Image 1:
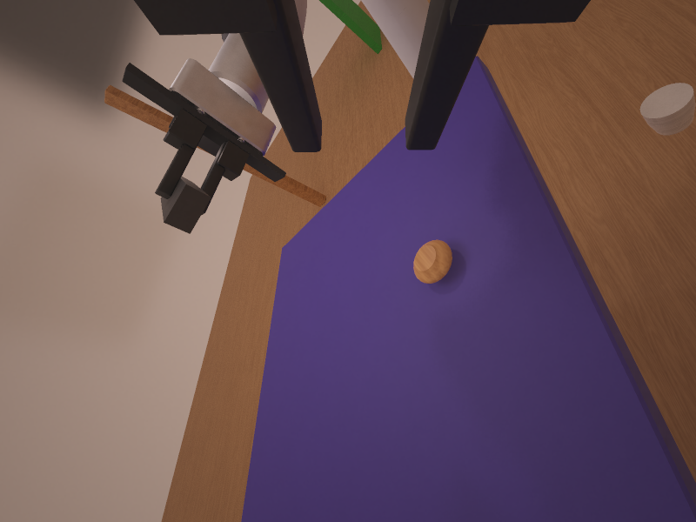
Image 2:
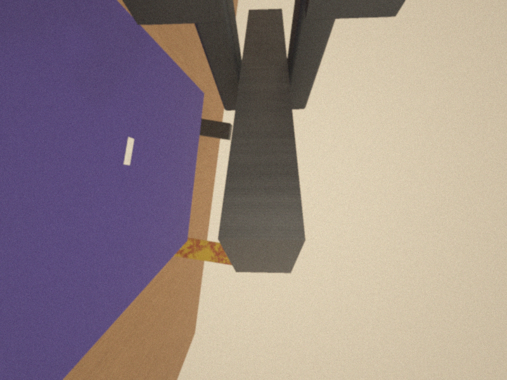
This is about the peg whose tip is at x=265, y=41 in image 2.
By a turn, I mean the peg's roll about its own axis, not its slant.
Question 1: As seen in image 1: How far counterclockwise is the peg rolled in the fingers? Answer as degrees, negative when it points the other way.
0

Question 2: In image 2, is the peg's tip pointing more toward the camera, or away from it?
away
